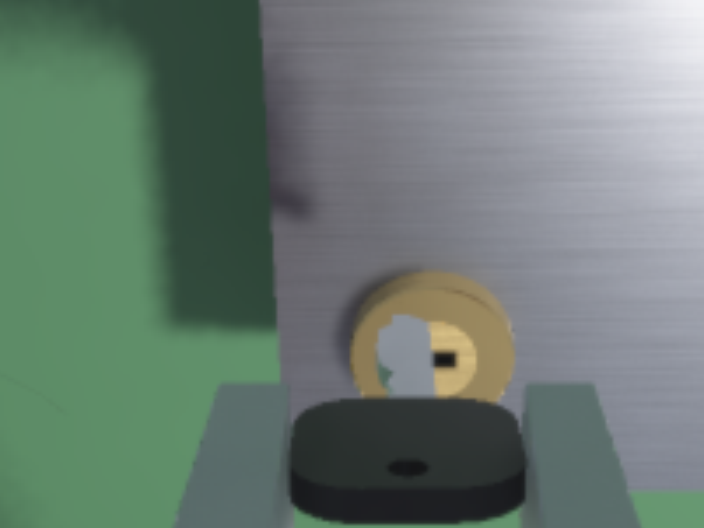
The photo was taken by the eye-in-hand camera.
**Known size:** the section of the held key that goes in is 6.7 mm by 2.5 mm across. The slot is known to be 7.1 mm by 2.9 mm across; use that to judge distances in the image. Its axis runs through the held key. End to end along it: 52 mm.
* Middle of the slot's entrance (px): x=432, y=360
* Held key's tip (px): x=401, y=324
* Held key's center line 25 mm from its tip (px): x=404, y=398
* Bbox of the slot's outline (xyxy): [407, 351, 457, 369]
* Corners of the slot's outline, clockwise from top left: x=407, y=351, x=457, y=351, x=457, y=369, x=407, y=369
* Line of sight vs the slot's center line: 31°
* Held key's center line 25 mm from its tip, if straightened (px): x=400, y=439
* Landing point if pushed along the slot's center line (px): x=401, y=244
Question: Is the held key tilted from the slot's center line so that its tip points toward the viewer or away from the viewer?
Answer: Away
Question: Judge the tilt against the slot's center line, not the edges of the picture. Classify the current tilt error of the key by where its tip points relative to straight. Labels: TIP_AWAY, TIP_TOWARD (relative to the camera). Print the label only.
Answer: TIP_AWAY
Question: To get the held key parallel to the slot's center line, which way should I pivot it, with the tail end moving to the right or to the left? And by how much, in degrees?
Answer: 1° left
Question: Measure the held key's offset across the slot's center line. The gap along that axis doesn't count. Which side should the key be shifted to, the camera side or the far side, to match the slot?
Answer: The far side, 18.4 mm.
